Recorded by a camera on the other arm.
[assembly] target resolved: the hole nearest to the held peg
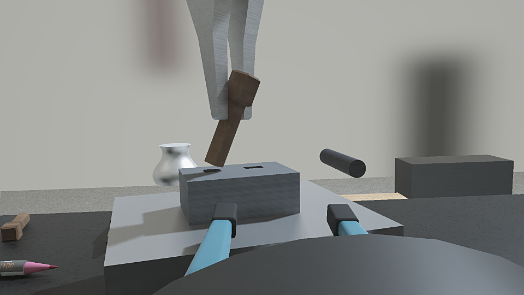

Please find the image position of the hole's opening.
[212, 170]
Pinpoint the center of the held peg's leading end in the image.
[213, 164]
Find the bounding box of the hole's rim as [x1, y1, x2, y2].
[202, 168, 222, 172]
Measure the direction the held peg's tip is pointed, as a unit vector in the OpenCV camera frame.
[-0.35, 0.93, 0.05]
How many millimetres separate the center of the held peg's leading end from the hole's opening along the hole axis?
4.0 mm
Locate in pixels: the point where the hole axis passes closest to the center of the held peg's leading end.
[211, 162]
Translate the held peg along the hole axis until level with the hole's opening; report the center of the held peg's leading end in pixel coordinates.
[214, 172]
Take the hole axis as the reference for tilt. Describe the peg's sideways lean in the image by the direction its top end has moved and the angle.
Right, 22°
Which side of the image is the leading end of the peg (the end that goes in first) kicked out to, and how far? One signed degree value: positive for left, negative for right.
22°
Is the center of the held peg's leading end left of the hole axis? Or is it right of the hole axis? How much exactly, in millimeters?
1.0 mm right
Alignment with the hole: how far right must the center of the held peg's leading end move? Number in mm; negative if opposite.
-1.0
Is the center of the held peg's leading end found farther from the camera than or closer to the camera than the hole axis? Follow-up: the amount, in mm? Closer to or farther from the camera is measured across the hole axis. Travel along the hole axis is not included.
Unclear from this view: probably between 12.0 mm closer and 0.0 mm. I'd look again from closer, or from another side.
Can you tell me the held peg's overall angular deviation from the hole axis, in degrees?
22
